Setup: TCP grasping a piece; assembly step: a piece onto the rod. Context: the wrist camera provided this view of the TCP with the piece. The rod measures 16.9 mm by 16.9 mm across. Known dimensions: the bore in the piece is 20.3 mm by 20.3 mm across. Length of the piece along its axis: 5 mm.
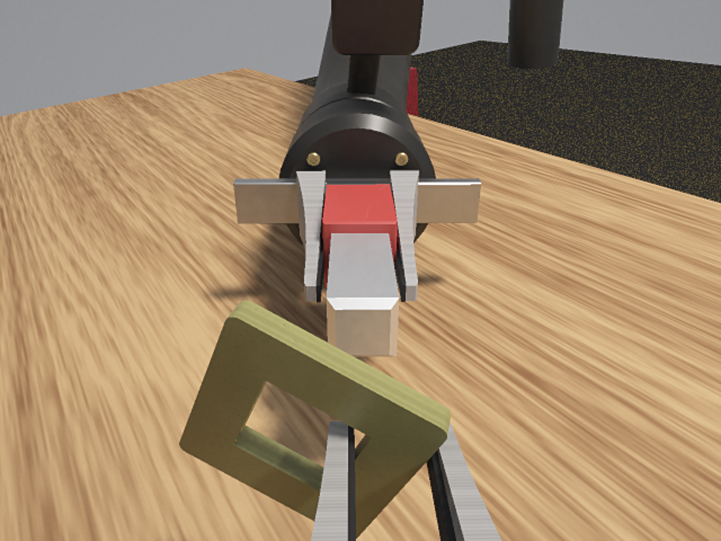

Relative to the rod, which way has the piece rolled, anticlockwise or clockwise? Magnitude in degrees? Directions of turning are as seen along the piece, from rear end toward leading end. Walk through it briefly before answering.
Across its leading end, its midline runs from [213, 369] to [402, 471]
Matched to the rod, that would run from [211, 400] to [414, 443]
So it's rolled about 25° clockwise
Final answer: clockwise, 25°

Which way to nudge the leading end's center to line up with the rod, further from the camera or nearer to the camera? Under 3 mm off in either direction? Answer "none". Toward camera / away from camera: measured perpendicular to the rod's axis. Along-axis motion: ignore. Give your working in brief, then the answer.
Leading end at [308, 420], rod at [362, 332]
Gap along the axis ≈ 30.1 mm
Pushed straight on, it lands at [317, 330]
Its miss has a component of 1.7 px nearer to the camera
Scale that way ≈ 3.55 px/mm
Offset = 1.7 / 3.55 = 0.5 mm
Final answer: none

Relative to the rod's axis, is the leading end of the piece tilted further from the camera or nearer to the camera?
nearer

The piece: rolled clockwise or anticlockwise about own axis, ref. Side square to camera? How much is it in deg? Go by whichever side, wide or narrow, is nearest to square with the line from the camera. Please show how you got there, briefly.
Across its leading end, its midline runs from [213, 369] to [402, 471]
Square to the camera, that would run from [212, 374] to [405, 467]
So it's rolled about 4° clockwise
Final answer: clockwise, 4°

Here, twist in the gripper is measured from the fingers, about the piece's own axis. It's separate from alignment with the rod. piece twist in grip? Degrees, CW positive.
+24°

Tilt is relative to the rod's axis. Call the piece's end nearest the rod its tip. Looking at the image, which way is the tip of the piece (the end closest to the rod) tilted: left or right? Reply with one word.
right

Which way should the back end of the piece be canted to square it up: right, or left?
It should be canted right.
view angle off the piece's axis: 51°
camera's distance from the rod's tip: 12.7 cm
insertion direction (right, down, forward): [-0.02, -0.46, 0.89]
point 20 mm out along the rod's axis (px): [364, 388]
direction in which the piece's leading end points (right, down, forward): [0.27, -0.51, 0.82]
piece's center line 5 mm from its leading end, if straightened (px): [306, 440]
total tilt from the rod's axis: 17°
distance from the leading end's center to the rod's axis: 10.8 mm
